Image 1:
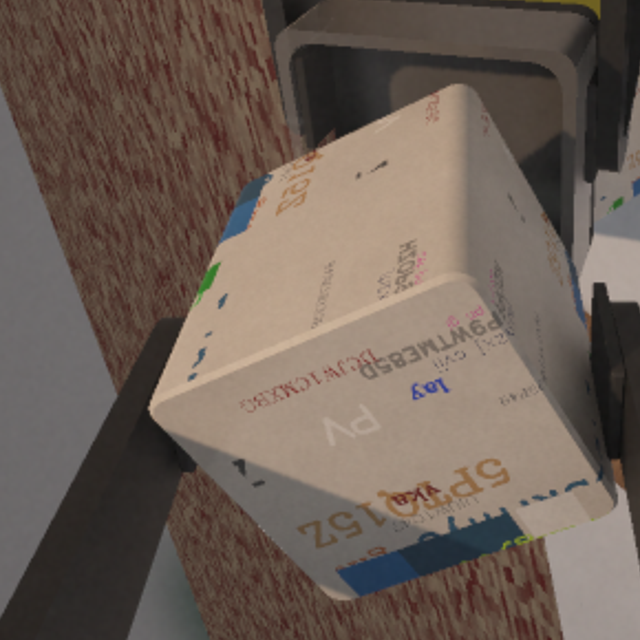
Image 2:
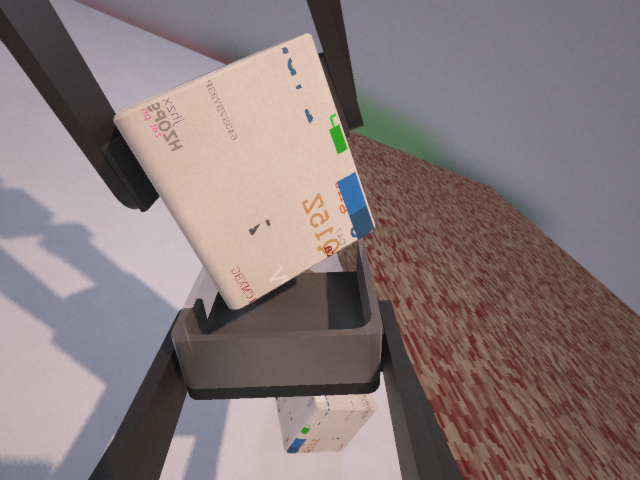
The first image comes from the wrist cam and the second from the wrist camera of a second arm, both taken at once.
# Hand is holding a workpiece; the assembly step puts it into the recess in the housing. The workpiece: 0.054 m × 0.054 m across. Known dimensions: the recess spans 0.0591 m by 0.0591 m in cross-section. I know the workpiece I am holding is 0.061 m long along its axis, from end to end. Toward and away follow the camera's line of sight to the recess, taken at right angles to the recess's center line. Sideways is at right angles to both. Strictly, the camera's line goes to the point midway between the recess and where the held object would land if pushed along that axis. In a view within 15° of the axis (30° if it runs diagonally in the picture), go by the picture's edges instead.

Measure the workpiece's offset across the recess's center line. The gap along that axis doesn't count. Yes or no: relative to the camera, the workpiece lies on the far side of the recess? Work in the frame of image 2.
Yes
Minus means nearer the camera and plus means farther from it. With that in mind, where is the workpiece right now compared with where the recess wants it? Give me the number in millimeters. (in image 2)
+7.4 mm
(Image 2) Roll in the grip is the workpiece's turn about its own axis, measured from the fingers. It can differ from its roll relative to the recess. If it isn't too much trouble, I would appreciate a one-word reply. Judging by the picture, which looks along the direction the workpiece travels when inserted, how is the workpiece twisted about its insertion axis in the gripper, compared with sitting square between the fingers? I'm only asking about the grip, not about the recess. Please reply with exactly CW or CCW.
CCW
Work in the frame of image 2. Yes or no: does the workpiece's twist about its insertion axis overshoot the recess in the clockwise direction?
No
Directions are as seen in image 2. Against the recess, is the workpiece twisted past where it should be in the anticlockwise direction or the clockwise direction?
anticlockwise
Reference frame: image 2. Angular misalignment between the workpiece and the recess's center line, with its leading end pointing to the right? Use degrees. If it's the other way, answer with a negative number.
+17.6
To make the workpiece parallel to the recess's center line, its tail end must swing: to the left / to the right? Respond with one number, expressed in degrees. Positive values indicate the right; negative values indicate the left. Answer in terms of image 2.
+17.6
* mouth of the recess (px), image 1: (427, 178)
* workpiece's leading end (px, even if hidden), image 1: (413, 233)
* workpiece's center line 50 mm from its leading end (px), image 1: (397, 409)
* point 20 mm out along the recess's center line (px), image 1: (393, 230)
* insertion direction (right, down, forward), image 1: [0.31, -0.51, 0.81]
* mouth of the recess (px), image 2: (283, 276)
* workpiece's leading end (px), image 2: (282, 242)
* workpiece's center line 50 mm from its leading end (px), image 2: (219, 111)
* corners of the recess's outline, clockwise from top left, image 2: (220, 240), (356, 235), (374, 328), (178, 335)
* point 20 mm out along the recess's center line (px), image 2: (278, 227)
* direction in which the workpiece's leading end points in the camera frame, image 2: [0.35, 0.82, 0.46]
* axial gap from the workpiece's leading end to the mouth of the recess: 10.3 mm
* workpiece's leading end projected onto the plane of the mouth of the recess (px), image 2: (284, 265)
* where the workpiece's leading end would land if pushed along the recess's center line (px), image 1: (430, 207)
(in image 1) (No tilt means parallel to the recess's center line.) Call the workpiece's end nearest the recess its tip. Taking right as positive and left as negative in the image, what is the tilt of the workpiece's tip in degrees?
-14.7°
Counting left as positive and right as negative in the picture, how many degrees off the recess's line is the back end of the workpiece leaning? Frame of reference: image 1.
-14.7°
